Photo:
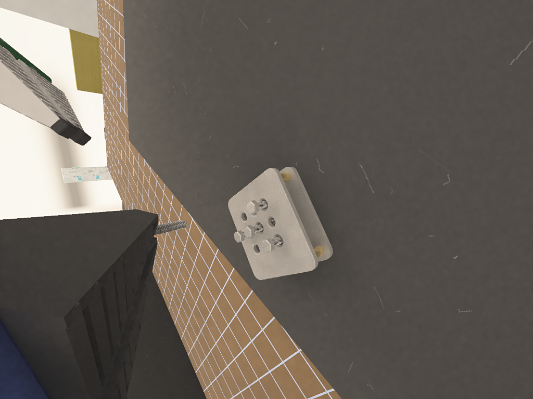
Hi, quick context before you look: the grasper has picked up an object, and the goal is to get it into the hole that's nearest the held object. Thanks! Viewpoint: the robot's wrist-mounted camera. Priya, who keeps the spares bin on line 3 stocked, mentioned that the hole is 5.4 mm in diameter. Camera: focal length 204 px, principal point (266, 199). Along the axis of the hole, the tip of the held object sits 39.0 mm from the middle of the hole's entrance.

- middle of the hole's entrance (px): (252, 211)
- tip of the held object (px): (184, 224)
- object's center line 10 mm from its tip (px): (163, 228)
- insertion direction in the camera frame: [0.70, -0.16, 0.70]
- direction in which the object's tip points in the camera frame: [0.60, -0.09, 0.80]
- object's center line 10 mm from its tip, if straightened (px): (161, 229)
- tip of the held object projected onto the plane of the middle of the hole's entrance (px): (249, 207)
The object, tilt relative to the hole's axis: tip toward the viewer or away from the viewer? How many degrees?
away, 9°
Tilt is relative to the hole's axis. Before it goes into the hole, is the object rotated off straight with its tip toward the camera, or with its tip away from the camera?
It's rotated with its tip away from the camera.
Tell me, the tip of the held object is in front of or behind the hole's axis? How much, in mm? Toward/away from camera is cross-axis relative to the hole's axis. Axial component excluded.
behind, 2 mm
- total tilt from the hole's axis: 9°
